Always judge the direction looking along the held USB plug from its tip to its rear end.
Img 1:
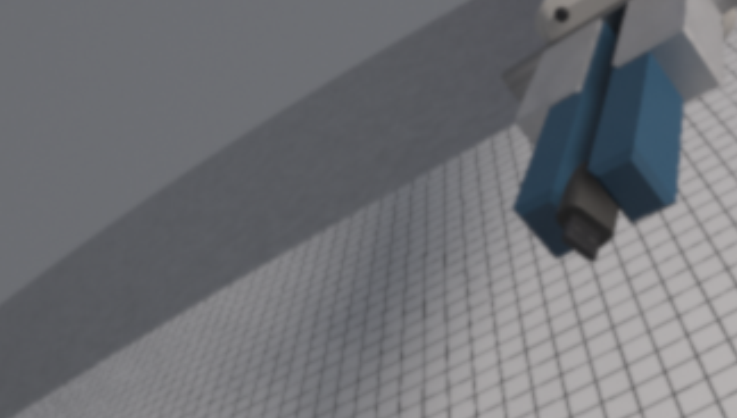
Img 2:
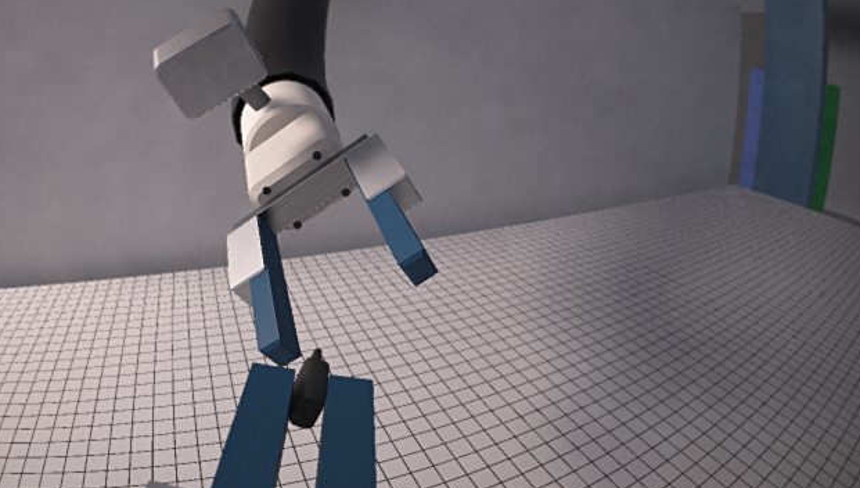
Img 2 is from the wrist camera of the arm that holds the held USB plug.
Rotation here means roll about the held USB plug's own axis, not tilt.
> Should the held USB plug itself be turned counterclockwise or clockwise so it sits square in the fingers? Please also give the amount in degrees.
15 degrees clockwise

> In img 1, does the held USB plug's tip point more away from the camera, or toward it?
Toward
